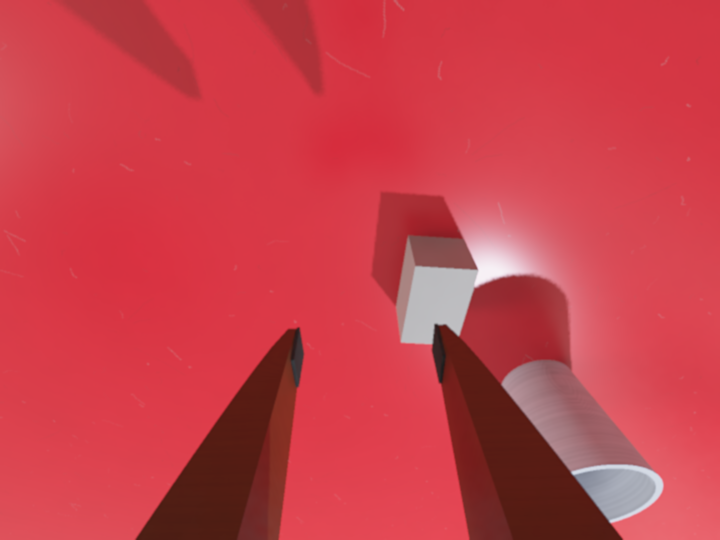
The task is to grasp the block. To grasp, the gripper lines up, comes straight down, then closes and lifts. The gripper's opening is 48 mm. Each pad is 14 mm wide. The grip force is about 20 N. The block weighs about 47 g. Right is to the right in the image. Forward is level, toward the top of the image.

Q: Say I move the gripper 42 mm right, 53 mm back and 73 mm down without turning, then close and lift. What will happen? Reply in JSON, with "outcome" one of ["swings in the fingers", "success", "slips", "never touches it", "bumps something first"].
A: {"outcome": "success"}
